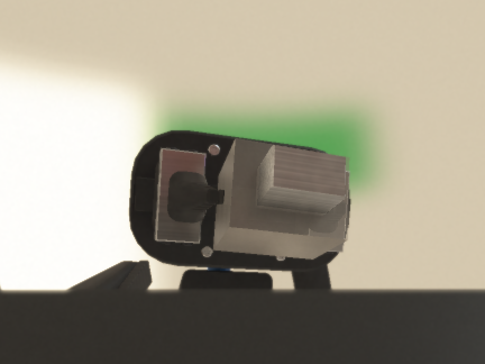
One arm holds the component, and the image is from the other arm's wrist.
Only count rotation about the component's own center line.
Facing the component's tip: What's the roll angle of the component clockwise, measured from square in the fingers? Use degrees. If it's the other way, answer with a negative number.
2.2

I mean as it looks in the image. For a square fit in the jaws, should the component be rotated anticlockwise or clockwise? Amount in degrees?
2.2° anticlockwise
